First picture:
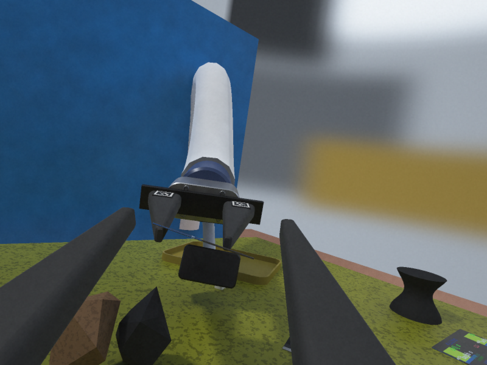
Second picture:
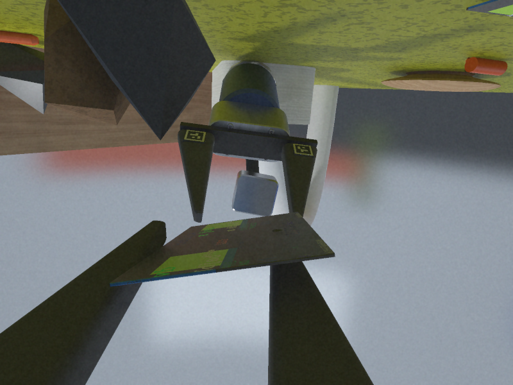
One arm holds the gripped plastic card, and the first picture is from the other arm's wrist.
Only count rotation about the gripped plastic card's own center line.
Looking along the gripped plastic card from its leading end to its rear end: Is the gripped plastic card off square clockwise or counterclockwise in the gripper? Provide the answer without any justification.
Clockwise
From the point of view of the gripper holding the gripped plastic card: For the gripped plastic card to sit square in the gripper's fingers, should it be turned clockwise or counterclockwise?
Clockwise
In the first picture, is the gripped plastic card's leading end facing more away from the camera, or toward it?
Toward
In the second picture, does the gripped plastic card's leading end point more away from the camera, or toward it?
Away
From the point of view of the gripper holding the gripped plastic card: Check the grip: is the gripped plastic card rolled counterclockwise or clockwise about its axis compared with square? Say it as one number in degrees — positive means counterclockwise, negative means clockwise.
12
